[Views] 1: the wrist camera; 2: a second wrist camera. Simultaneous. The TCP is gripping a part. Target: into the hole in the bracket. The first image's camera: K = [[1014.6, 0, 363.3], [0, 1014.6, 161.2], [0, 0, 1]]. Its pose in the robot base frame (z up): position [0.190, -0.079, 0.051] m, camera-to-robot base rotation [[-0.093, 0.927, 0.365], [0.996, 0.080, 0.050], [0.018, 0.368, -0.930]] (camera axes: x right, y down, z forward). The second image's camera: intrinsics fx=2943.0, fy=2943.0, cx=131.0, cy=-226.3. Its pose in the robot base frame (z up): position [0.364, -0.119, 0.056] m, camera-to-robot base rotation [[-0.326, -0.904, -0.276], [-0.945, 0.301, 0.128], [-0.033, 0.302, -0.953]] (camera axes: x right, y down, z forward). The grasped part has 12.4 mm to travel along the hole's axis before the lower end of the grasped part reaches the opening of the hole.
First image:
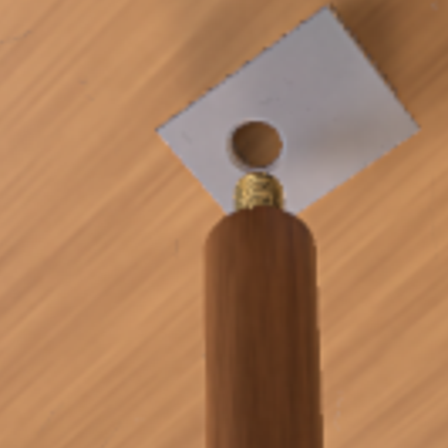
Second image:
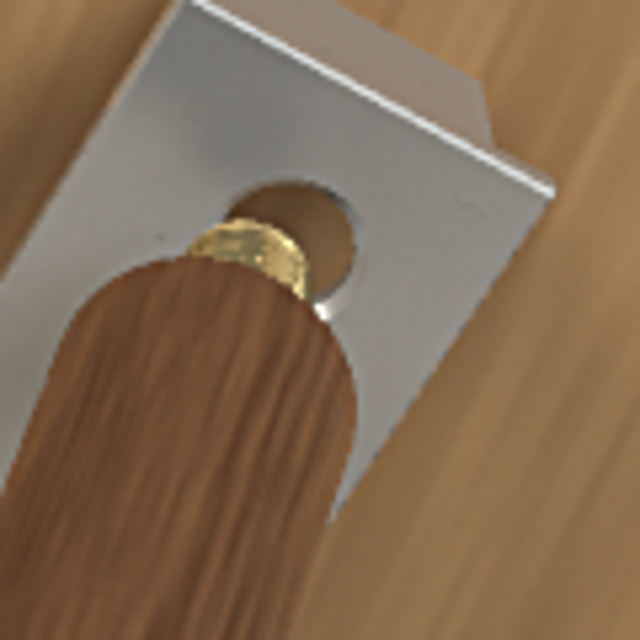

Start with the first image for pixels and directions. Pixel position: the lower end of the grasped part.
[258, 191]
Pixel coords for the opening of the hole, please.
[256, 146]
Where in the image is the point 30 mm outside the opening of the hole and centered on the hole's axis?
[242, 205]
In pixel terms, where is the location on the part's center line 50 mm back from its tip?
[262, 361]
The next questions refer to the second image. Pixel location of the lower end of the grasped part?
[245, 283]
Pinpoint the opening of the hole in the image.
[286, 254]
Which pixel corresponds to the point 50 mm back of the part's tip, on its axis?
[125, 617]
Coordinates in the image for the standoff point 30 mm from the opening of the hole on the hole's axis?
[293, 461]
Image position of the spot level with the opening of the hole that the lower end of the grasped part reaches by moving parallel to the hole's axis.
[245, 206]
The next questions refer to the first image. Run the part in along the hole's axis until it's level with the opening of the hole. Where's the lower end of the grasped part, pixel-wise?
[263, 168]
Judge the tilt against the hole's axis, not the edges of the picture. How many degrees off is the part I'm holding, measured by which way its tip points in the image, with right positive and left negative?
-7°
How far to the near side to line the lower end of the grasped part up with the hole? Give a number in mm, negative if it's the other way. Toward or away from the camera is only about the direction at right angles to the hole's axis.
4.4
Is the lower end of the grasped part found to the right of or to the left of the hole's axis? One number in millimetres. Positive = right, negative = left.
2.4
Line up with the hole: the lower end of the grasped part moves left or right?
left
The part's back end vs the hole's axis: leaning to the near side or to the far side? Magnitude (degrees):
far side, 7°
